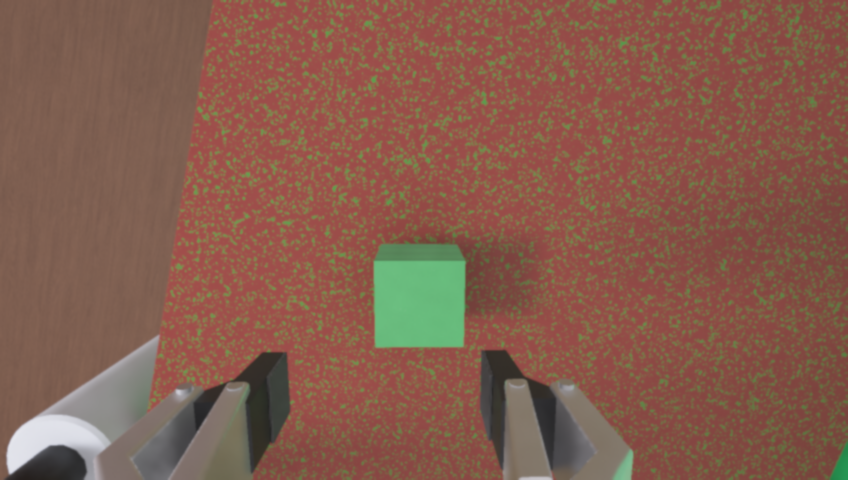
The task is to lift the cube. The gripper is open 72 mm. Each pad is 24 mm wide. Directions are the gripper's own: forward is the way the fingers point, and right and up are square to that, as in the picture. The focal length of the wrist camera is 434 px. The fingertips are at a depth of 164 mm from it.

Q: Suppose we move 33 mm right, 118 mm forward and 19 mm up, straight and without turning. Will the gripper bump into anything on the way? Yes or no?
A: No

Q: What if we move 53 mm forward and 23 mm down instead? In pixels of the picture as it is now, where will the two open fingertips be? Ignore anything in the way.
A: [322, 371] and [464, 369]

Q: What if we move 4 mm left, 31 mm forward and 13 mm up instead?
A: [298, 319] and [462, 317]
